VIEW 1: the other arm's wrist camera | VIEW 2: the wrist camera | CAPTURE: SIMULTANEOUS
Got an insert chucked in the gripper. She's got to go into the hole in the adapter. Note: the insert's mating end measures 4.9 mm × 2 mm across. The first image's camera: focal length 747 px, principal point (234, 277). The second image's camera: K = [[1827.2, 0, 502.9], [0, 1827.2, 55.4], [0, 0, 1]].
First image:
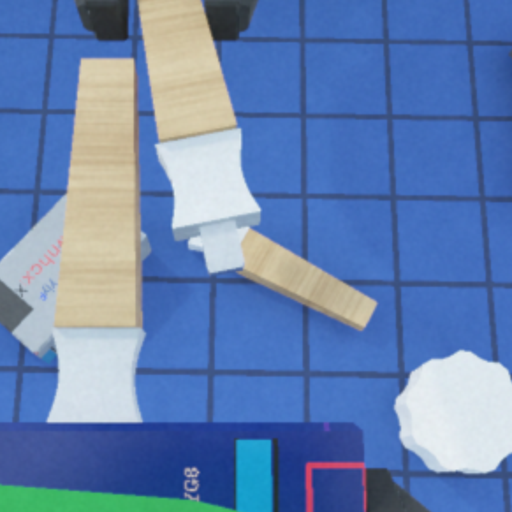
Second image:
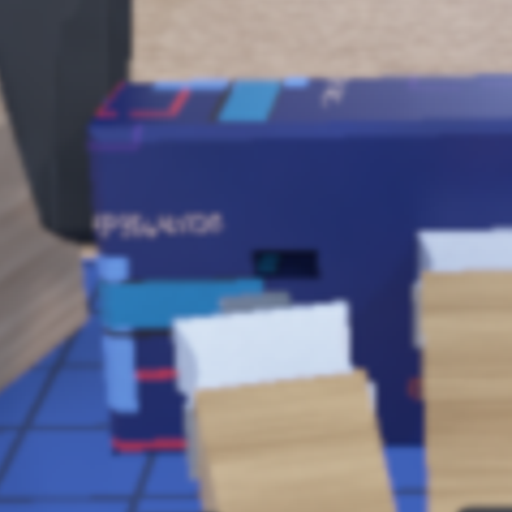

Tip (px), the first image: (227, 271)
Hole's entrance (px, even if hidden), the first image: (226, 424)
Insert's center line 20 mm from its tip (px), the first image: (197, 137)
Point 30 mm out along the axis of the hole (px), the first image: (226, 205)
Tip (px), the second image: (254, 305)
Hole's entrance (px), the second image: (286, 264)
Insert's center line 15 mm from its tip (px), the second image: (275, 403)
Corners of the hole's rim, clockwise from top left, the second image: (251, 250), (318, 248), (319, 279), (253, 280)
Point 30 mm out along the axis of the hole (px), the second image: (240, 417)
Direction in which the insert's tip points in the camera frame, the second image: [-0.22, -0.29, 0.93]
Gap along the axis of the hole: 19.6 mm
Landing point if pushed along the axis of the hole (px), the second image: (282, 219)
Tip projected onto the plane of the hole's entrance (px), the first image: (226, 423)
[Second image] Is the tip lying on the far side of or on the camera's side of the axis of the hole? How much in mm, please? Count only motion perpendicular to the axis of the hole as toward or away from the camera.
3.7 mm to the camera's side
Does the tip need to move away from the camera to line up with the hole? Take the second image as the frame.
Yes
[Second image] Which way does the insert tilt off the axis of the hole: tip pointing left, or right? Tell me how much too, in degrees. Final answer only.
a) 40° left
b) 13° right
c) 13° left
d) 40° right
c
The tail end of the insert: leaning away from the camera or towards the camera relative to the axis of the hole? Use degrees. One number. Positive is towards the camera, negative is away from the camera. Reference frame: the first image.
-5
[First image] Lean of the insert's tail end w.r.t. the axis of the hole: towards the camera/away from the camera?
Away
